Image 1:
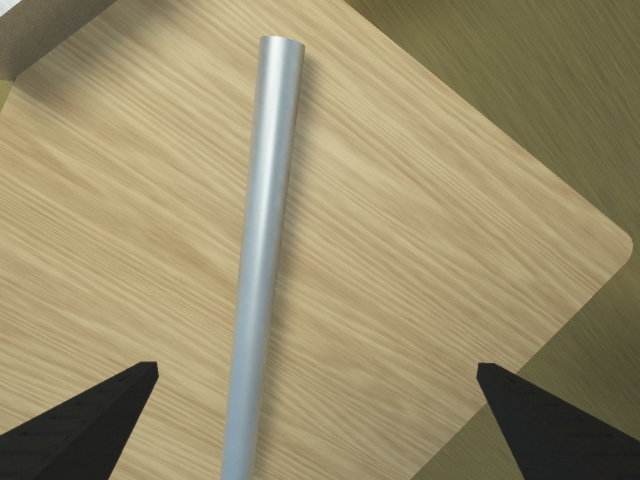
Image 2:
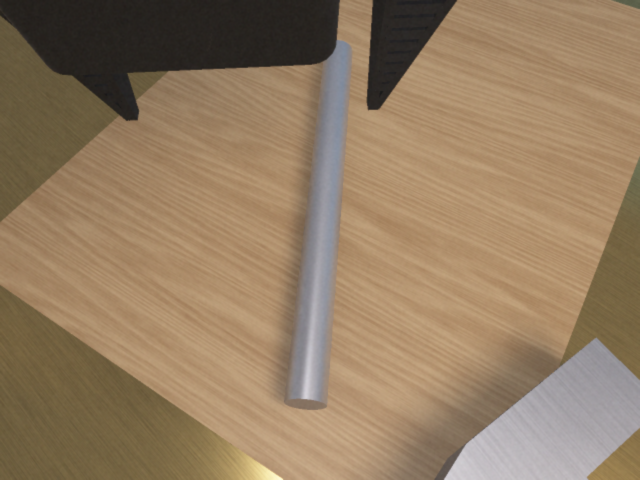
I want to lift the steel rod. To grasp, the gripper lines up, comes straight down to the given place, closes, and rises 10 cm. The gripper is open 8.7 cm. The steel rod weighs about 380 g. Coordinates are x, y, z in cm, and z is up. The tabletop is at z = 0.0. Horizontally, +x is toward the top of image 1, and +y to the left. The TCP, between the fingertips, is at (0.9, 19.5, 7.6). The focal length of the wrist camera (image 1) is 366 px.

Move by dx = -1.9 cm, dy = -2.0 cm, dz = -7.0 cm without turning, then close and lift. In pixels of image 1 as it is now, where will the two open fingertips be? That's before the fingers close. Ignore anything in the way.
(267, 312) and (453, 313)

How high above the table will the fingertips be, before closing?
0.6 cm

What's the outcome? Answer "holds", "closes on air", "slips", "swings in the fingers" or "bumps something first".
bumps something first

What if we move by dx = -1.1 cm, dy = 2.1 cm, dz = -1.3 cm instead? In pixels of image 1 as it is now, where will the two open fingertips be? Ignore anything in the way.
(112, 374) and (389, 375)

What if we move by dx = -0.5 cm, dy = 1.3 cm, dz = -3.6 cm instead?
(165, 320) and (398, 322)

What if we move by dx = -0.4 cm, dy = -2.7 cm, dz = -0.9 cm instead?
(261, 361) and (552, 362)

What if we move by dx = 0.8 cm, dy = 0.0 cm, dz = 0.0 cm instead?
(154, 344) and (480, 345)
